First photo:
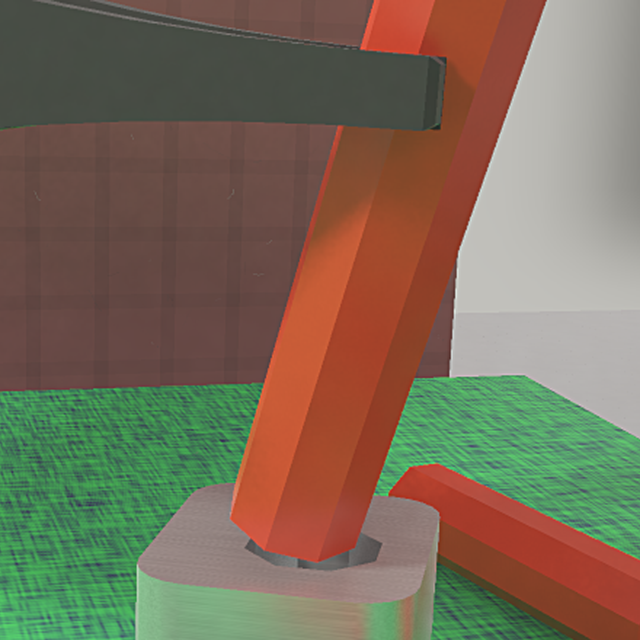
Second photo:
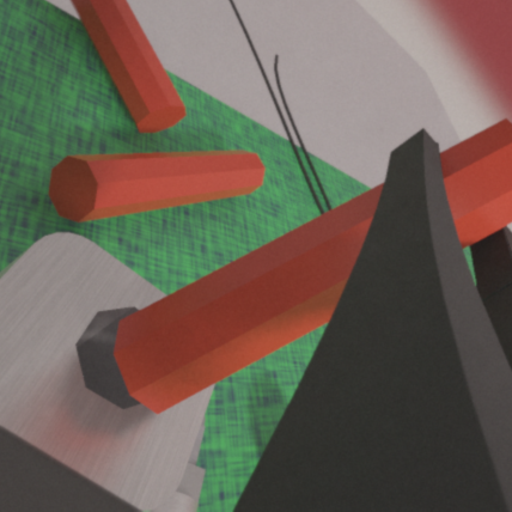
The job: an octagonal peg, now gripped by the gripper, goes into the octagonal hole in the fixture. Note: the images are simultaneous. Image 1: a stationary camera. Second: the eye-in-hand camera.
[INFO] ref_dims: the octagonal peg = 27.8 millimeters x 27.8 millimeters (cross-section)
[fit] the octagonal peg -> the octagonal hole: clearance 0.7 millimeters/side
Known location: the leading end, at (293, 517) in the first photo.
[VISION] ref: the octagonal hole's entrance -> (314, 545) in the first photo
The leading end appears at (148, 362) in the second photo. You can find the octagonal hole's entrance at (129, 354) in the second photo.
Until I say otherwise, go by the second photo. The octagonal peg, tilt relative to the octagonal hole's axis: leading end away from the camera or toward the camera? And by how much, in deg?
toward, 20 degrees
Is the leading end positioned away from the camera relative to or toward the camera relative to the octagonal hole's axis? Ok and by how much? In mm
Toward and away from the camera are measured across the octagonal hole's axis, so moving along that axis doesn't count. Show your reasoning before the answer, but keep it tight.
The second photo: leading end at (148, 362), octagonal hole at (129, 354)
The first photo: leading end at (293, 517), octagonal hole at (314, 545)
Let g be the gap along the axis, d the offset away from the second photo's camera, and s the offset downward in the second photo
s ≈ 5.1 mm
In the second photo it looks 2.9 mm out along the axis: 0.64 g + 0.76 d - 0.02 s = 2.9
In the first photo it looks 5.8 mm out along the axis: 0.94 g - 0.2 d - 0.28 s = 5.8
Solving: g = 7.2 mm, d = -2.1 mm
=> toward, 2.1 mm
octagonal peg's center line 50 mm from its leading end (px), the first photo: (355, 323)
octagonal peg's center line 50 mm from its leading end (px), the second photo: (305, 278)
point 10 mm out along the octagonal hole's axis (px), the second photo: (151, 339)
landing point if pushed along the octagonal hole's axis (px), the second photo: (132, 372)
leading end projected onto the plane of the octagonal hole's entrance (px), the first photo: (292, 549)
